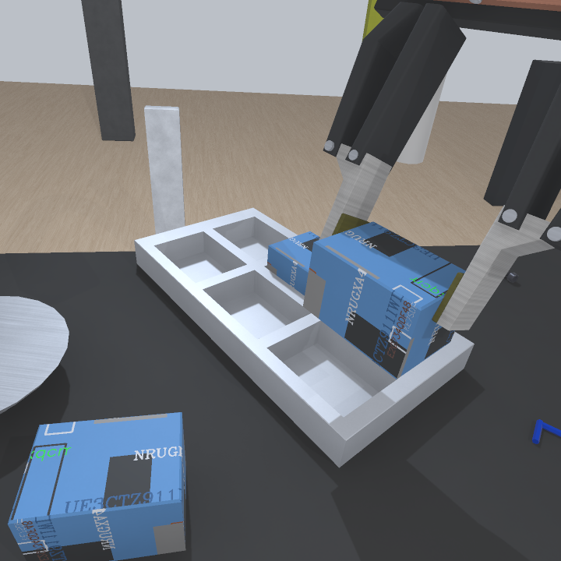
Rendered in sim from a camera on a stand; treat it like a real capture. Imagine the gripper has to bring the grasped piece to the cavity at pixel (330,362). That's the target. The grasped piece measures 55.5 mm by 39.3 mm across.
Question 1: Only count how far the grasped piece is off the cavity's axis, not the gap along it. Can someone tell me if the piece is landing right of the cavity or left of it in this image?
It's landing right of it.
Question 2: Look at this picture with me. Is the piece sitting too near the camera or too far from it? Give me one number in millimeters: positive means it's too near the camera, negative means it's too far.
+11.6 mm
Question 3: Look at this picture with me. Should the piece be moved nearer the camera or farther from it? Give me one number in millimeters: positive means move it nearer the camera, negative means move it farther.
-11.6 mm
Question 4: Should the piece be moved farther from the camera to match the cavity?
Yes
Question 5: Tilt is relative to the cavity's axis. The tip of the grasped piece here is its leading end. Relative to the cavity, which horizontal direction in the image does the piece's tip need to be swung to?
Right
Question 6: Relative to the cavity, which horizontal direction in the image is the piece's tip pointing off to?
Left
